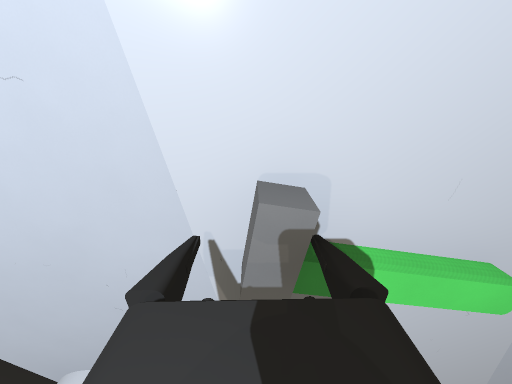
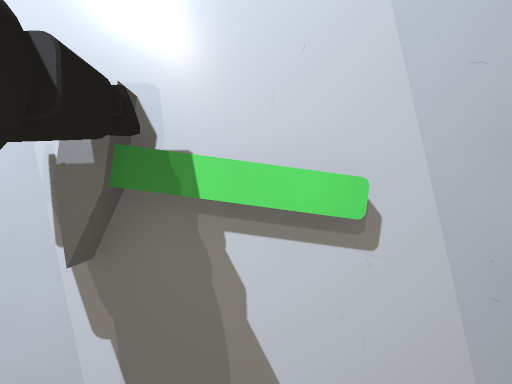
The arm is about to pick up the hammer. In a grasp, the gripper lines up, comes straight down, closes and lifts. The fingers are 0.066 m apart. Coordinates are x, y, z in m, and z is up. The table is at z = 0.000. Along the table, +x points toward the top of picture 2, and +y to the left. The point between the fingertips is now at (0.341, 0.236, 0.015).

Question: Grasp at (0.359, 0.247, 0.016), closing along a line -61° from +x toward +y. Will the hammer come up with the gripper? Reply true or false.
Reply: false
